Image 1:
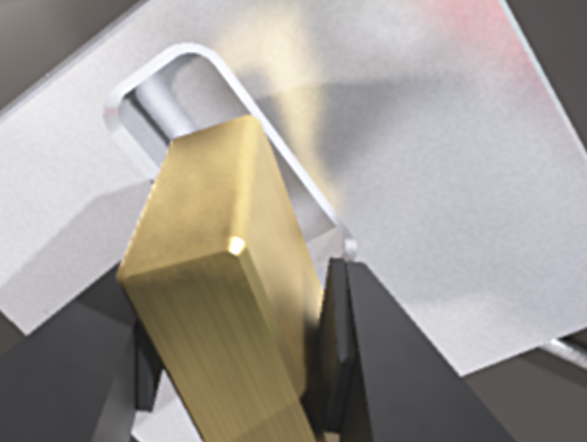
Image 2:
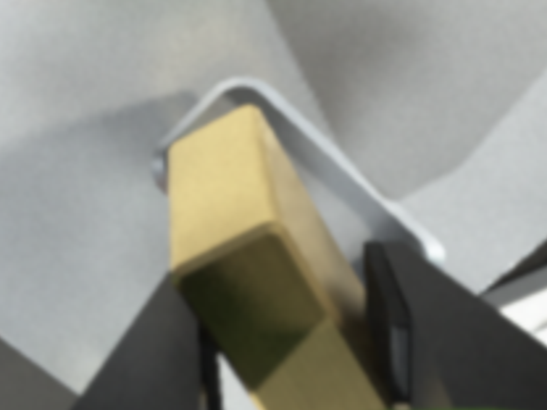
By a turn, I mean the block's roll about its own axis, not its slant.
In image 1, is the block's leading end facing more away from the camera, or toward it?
away
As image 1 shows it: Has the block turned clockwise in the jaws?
no
